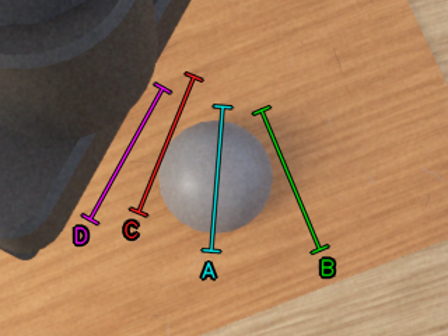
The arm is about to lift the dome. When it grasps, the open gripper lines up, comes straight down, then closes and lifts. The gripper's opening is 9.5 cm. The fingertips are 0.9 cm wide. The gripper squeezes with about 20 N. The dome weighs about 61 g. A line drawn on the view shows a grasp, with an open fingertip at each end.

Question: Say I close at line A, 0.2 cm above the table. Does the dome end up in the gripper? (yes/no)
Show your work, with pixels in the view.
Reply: Open fingertips: (211, 250) and (222, 106)
Way in: clear.
The fingers overlap it by 3.4 cm from their tips.
Width at the pads: 7.2 cm
Once gripped, the pads press on it about 5° from head-on.
Weight: about 61 g
Center of mass: (215, 172), 0.1 cm horizontally from the middle of where it's gripped
The pads can hold that.
Answer: yes
